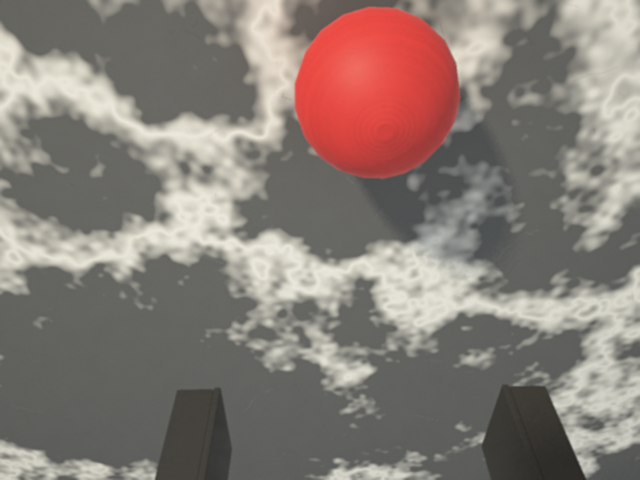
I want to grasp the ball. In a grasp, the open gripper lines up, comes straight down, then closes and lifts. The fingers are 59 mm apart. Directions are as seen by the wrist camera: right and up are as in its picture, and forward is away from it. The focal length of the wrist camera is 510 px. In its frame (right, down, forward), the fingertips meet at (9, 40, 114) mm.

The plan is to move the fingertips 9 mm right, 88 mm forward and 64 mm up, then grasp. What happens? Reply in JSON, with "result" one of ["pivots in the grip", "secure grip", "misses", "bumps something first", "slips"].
{"result": "slips"}
